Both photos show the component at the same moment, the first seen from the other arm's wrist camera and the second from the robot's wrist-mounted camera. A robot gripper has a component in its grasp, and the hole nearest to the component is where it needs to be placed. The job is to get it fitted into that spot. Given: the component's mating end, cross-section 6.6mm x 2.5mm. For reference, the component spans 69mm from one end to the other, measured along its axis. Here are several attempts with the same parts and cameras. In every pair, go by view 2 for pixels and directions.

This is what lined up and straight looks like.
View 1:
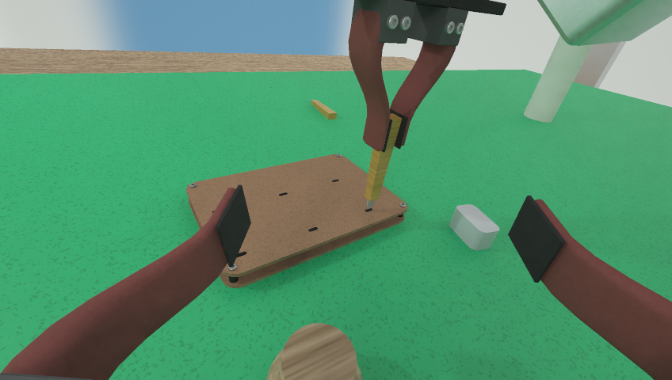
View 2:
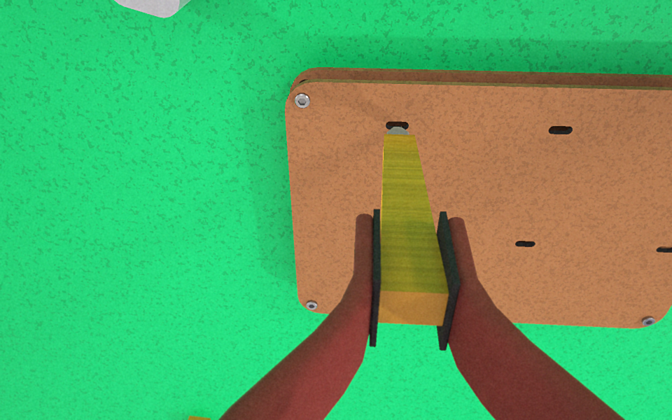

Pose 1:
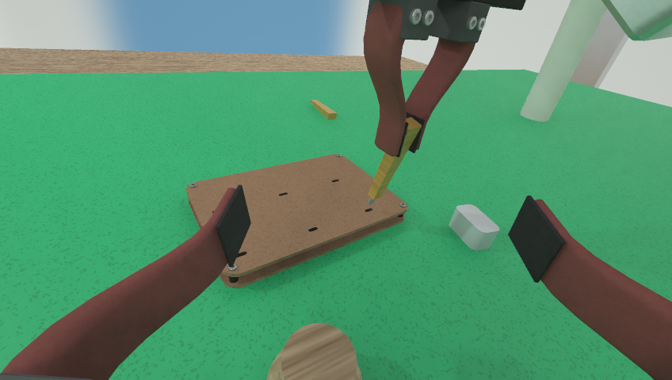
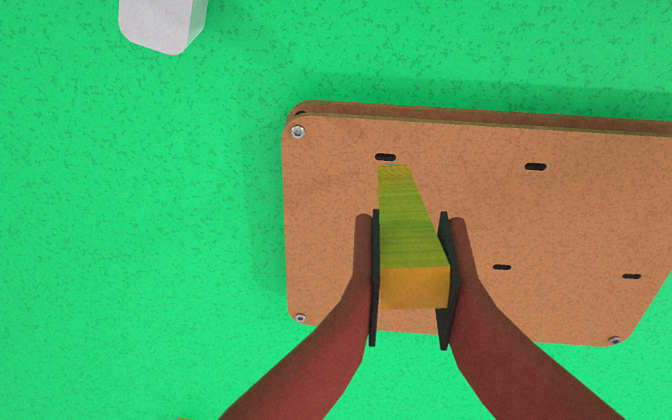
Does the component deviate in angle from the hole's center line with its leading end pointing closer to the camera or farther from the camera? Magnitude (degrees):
farther, 13.4°
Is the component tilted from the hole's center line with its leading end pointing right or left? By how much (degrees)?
left, 2.3°
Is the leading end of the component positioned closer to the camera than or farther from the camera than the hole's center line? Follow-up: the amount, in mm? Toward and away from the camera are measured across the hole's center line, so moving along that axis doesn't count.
closer, 1 mm
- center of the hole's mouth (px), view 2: (385, 157)

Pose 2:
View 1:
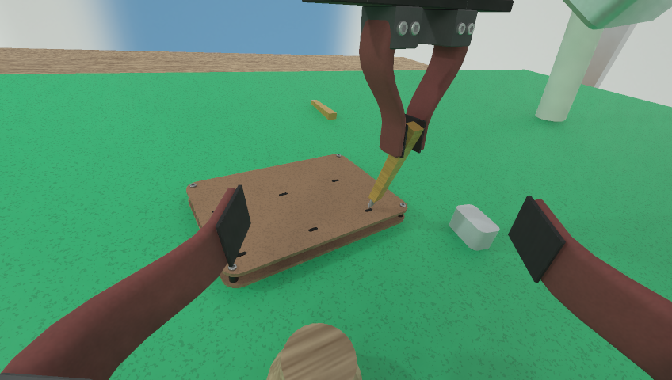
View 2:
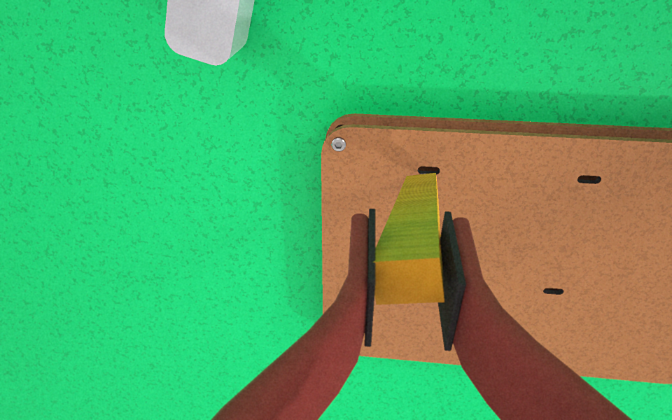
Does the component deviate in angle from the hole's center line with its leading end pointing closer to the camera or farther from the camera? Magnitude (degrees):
farther, 12.4°
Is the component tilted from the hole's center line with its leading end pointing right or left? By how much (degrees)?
right, 3.6°
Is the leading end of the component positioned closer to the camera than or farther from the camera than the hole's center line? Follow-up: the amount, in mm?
farther, 1 mm
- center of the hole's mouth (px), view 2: (428, 170)

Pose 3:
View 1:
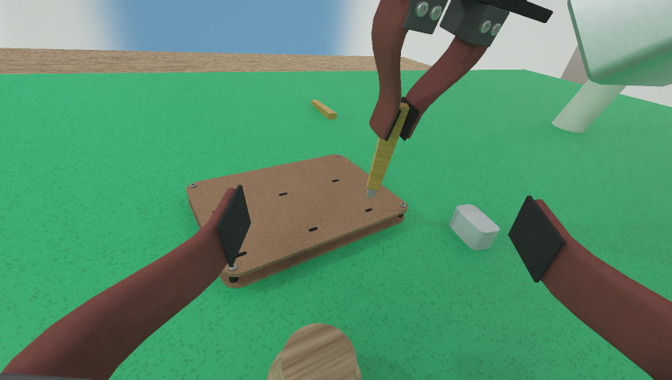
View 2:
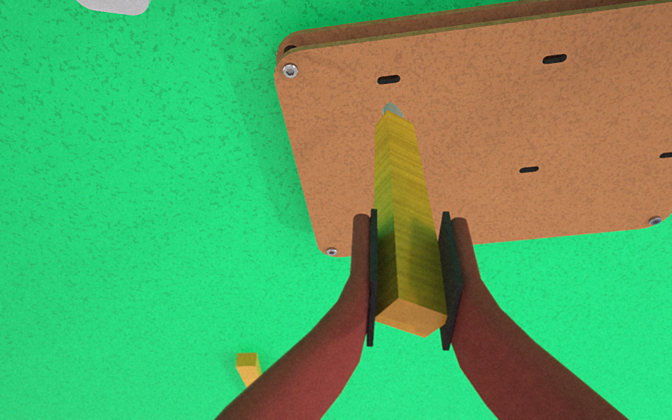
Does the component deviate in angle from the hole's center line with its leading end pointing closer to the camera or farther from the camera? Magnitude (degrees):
farther, 2.9°
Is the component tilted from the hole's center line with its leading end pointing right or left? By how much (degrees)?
right, 2.2°
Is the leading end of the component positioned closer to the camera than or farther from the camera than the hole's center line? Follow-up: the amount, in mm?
farther, 2 mm
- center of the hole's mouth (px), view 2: (388, 79)
